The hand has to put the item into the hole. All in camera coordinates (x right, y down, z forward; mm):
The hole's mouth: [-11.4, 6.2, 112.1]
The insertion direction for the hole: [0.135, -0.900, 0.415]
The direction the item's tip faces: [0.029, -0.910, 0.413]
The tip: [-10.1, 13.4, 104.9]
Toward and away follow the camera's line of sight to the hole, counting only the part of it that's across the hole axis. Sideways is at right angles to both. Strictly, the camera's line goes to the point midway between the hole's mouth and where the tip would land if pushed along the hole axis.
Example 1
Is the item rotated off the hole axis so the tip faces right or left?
left

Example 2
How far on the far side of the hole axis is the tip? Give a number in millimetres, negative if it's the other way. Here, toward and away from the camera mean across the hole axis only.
-3.9

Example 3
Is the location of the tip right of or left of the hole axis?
right
